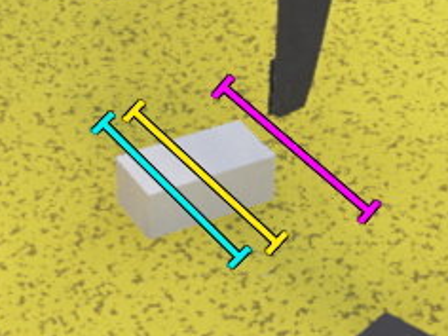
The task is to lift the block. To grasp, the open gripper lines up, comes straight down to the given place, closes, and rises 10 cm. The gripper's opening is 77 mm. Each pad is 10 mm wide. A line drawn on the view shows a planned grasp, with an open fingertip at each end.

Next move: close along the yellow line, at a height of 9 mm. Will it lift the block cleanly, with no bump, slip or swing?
Yes.
